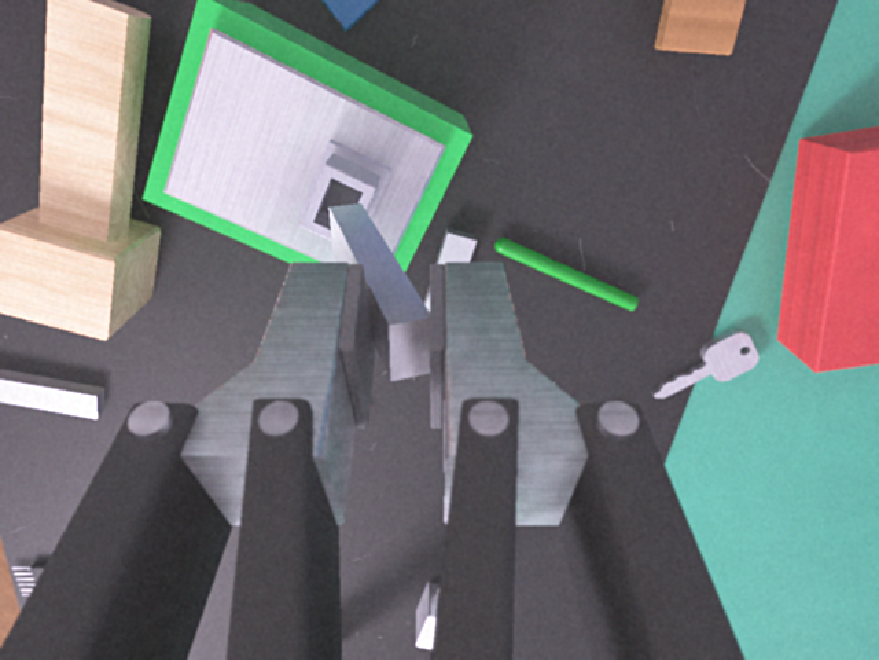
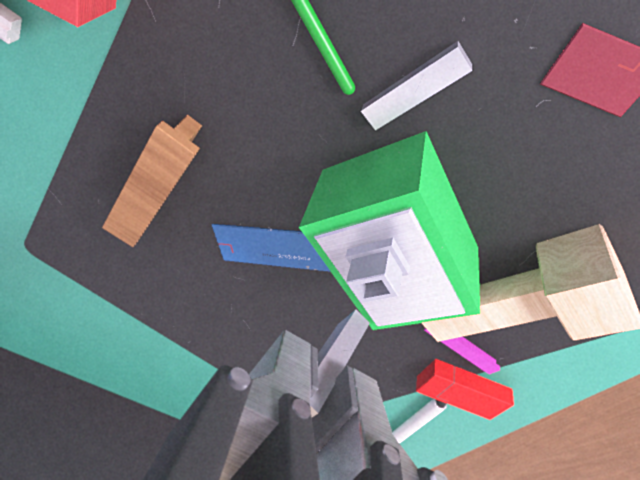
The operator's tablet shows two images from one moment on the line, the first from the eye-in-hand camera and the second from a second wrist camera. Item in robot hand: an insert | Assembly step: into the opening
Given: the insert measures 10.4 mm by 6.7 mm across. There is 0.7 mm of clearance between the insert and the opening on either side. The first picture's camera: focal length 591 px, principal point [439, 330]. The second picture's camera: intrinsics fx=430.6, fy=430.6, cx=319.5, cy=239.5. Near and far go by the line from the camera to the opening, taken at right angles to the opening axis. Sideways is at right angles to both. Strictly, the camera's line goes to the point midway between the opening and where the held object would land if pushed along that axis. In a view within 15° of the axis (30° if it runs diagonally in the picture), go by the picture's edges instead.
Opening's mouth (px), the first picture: [337, 207]
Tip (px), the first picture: [346, 228]
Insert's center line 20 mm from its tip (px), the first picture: [371, 274]
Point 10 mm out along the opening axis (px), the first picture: [331, 219]
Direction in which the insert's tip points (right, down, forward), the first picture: [-0.34, -0.54, 0.77]
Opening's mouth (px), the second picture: [372, 289]
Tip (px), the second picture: [353, 323]
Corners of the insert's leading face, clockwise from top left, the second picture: [338, 324], [356, 309], [369, 322], [351, 337]
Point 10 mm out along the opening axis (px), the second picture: [368, 309]
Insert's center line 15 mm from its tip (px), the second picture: [338, 348]
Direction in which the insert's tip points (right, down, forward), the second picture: [0.40, -0.37, 0.83]
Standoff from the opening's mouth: 18.9 mm
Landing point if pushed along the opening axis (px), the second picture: [362, 284]
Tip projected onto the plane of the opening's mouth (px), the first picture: [356, 205]
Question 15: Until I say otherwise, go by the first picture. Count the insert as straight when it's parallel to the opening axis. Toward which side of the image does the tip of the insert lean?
Left
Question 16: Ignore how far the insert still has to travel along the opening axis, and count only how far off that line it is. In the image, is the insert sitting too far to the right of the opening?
Yes
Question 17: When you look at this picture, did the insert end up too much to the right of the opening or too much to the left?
right
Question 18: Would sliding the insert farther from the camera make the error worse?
No
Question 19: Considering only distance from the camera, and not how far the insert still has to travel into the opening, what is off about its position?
It is too close to the camera
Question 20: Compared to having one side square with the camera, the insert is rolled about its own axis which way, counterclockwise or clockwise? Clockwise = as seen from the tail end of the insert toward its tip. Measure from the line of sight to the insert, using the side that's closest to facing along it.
Clockwise
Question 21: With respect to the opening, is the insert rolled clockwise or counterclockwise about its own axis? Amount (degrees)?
26° counterclockwise
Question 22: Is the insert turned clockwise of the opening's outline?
No.
